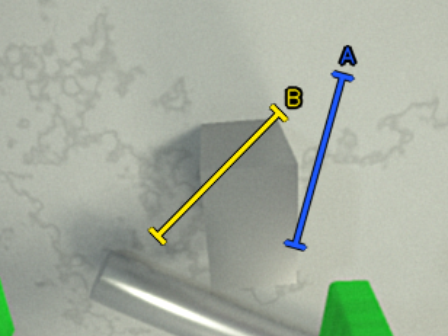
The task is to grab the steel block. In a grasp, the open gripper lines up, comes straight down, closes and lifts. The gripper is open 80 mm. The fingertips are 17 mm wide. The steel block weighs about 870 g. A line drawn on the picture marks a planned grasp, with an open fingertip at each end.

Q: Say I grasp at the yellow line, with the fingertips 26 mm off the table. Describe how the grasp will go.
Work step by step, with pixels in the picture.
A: Open fingertips: (157, 236) and (278, 113)
Way in: clear.
The fingers overlap it by 29 mm from their tips.
They meet a corner or a slope.
That's too steep for friction to hold.
Answer: It slips out as the fingers close.
